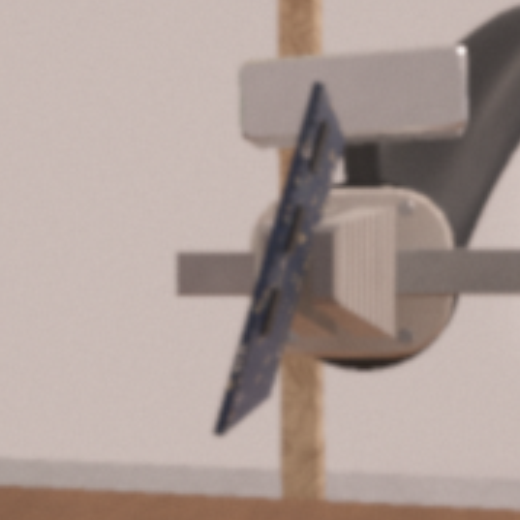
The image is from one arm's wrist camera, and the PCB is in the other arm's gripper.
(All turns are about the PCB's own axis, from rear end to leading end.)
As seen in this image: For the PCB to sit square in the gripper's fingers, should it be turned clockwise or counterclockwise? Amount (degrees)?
16° counterclockwise

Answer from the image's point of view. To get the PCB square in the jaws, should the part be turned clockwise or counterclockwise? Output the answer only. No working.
counterclockwise

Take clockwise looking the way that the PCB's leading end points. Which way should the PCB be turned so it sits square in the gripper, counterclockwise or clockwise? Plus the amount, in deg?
16° clockwise

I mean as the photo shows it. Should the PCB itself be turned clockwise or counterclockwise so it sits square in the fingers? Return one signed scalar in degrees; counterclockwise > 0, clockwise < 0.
16
